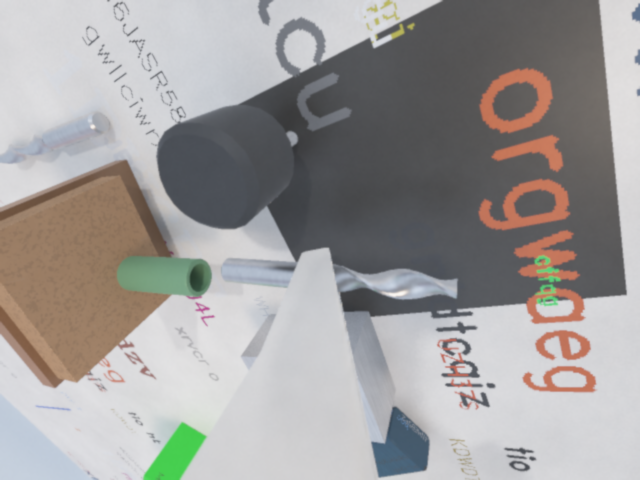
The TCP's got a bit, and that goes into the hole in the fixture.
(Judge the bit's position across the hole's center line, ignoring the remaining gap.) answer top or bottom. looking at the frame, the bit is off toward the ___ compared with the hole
top
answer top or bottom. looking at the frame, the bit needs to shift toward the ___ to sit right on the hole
bottom
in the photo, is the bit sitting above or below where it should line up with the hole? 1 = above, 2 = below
1
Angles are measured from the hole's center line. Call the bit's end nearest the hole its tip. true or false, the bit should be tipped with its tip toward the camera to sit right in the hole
false
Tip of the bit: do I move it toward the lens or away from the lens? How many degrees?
Away from the lens, 2°
